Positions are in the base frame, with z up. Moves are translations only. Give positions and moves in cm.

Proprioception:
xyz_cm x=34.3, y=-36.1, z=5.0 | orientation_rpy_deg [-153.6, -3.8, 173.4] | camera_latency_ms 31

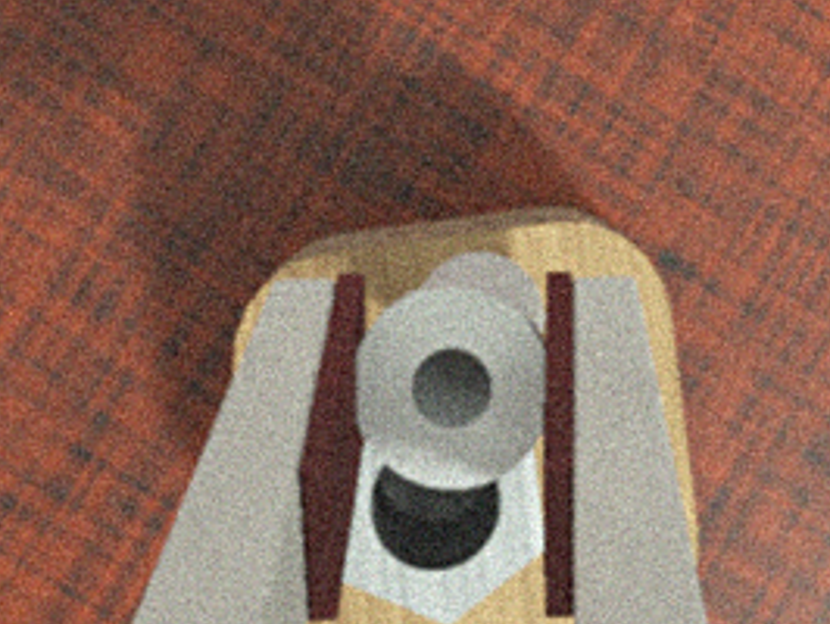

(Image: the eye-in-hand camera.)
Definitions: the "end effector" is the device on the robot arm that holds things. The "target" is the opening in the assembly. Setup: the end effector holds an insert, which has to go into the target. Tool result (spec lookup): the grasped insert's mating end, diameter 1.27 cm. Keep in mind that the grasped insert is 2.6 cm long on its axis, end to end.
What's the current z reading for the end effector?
5.0

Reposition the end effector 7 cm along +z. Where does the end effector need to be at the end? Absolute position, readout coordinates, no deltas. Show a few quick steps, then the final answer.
Now at x=34.3, y=-36.1, z=5.0
Move by x=0.0, y=0.0, z=7.0
x: 34.3 + 0.0 = 34.3
y: -36.1 + 0.0 = -36.1
z: 5.0 + 7.0 = 12.0
So: x=34.3, y=-36.1, z=12.0
